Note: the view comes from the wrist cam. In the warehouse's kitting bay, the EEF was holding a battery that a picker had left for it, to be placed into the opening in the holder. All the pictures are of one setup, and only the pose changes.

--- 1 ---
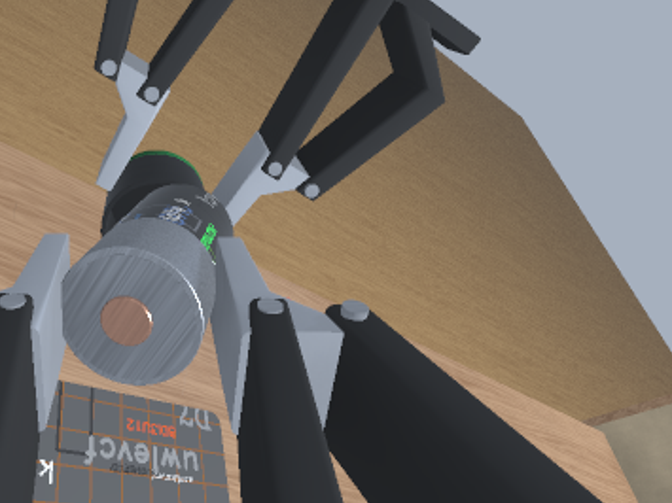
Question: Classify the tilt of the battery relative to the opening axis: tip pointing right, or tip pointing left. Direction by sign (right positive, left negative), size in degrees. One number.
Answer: +14

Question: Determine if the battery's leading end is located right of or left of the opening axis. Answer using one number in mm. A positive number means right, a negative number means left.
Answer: +7.7

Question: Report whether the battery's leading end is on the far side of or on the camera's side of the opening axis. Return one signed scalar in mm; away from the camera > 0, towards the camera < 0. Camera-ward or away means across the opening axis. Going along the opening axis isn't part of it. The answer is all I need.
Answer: -0.7

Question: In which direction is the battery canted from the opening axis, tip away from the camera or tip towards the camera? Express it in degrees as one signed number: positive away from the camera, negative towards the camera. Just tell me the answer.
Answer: +8

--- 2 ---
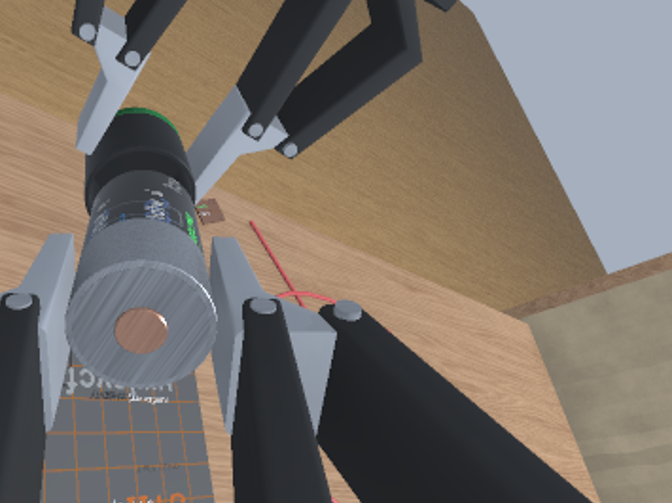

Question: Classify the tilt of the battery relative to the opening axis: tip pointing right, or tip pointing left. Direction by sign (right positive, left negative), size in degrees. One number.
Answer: +4

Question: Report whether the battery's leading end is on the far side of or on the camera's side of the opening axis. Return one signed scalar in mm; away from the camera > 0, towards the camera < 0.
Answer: +2.2

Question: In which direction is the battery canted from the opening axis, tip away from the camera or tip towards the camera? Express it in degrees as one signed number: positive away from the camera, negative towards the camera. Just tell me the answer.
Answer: +10

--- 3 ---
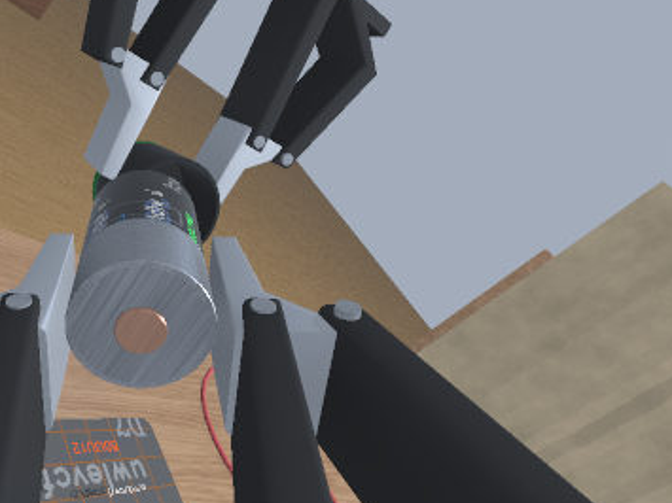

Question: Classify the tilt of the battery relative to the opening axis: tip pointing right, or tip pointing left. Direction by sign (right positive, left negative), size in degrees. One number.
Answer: +22

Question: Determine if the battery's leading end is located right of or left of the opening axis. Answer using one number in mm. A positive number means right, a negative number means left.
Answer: -13.8

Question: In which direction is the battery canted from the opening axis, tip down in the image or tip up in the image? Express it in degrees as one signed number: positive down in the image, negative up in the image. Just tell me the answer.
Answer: -4

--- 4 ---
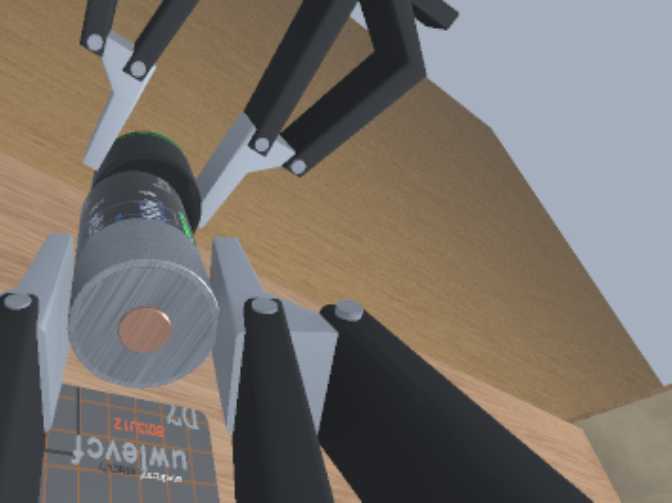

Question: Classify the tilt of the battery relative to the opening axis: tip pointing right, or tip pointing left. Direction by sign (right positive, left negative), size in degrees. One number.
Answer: -2

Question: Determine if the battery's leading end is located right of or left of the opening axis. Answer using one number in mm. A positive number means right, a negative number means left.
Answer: -4.3

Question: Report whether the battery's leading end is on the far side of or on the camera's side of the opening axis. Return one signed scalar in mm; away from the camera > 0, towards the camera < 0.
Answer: +1.6

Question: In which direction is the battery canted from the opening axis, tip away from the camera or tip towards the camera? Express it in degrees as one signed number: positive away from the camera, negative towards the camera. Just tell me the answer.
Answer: -1

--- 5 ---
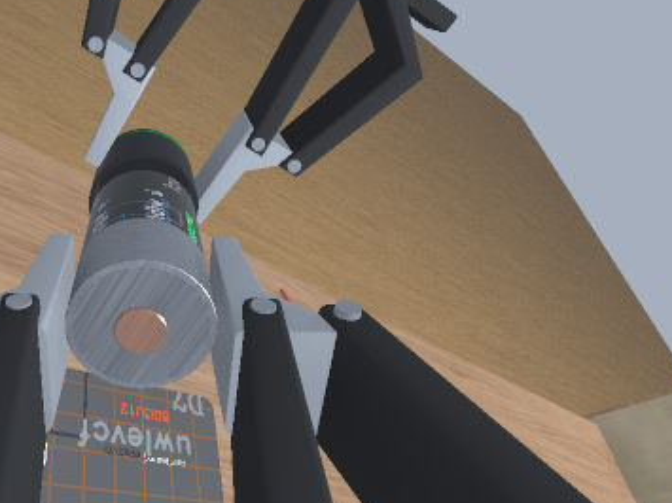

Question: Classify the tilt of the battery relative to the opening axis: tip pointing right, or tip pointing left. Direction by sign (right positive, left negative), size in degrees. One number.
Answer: 0

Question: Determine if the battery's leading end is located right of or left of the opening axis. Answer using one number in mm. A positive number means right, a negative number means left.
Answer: 0.0

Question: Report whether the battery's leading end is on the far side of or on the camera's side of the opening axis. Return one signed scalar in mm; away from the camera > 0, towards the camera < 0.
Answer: 0.0

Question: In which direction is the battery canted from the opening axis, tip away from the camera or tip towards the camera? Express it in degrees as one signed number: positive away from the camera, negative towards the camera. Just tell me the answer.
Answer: 0

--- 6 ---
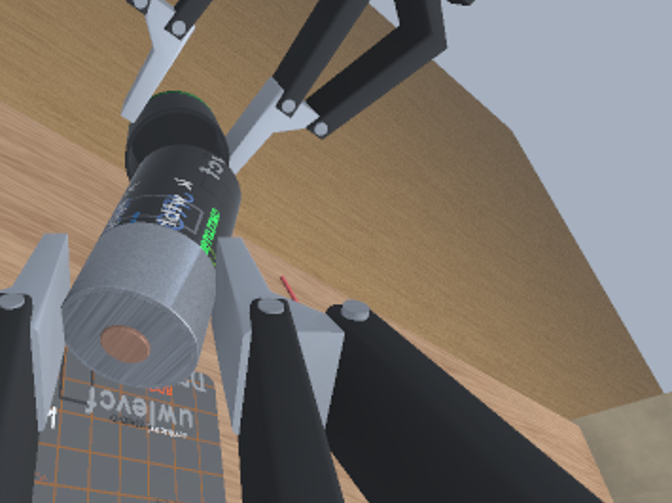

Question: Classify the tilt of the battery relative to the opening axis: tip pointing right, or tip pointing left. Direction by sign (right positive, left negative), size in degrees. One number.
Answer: +18

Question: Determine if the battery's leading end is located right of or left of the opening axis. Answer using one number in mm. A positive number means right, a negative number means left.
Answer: +1.4

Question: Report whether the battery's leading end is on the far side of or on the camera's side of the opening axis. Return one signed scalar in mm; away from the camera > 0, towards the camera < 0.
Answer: +1.7

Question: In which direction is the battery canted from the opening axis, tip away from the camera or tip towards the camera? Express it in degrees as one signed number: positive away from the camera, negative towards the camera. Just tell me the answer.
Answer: -11

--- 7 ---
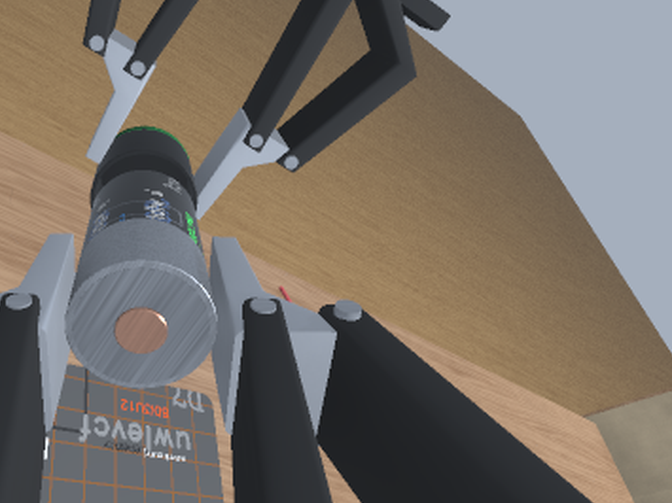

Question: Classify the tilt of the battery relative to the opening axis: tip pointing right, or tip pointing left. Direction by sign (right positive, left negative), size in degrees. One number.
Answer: 0

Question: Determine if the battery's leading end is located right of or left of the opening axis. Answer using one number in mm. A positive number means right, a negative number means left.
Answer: 0.0

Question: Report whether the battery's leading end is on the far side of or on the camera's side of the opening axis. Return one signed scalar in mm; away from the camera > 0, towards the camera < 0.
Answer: 0.0

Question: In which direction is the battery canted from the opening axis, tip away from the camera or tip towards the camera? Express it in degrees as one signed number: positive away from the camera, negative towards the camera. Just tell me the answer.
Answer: 0

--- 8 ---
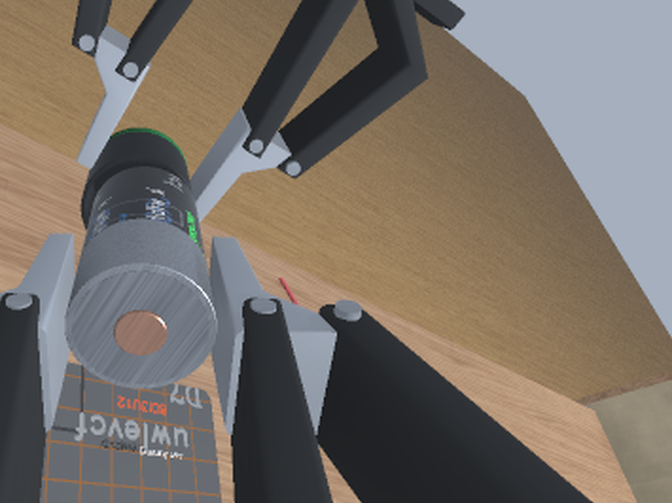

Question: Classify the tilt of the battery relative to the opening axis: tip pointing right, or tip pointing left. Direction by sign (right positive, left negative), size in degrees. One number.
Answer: 0

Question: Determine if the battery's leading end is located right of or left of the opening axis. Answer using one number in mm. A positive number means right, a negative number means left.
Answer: +2.3

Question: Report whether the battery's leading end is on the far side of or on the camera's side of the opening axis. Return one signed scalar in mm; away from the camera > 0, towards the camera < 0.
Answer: -0.7

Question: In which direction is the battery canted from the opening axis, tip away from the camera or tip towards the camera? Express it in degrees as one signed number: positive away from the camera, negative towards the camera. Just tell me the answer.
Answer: 0
